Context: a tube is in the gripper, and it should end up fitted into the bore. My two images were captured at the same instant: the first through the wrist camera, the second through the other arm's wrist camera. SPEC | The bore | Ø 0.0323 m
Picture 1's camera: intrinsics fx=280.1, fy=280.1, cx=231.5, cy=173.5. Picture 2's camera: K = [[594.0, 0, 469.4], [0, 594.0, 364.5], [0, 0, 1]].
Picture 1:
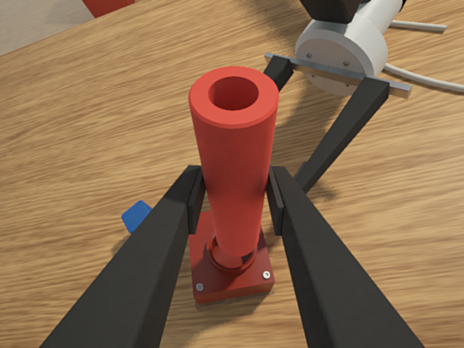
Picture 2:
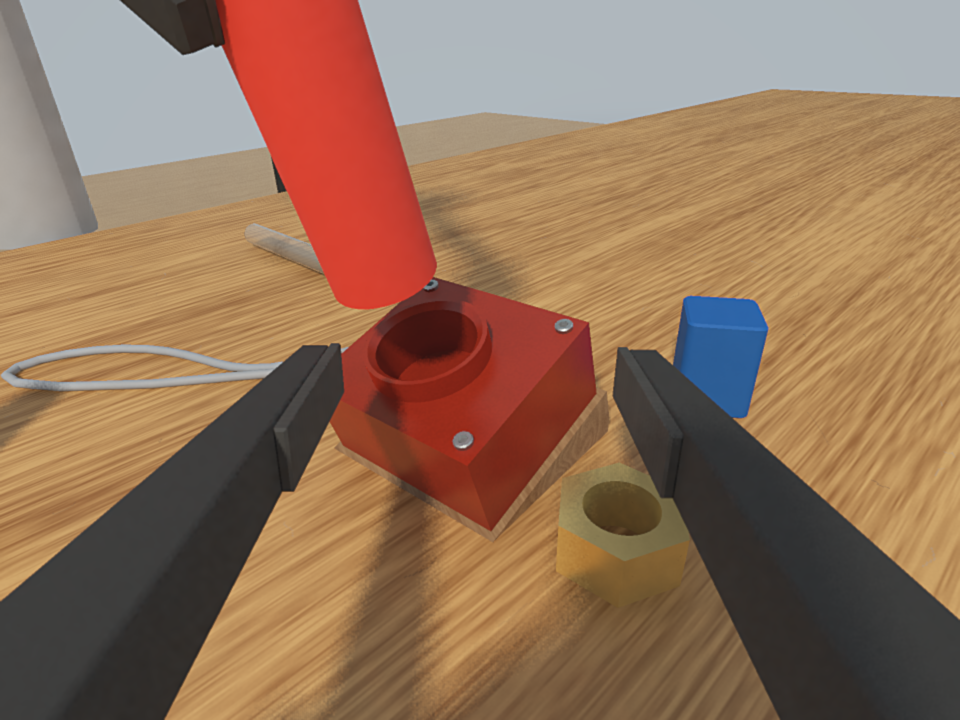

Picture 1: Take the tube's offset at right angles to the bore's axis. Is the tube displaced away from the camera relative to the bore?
No

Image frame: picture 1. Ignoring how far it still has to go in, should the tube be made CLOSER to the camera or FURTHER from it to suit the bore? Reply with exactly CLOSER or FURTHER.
FURTHER

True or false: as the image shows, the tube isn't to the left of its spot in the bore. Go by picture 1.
True
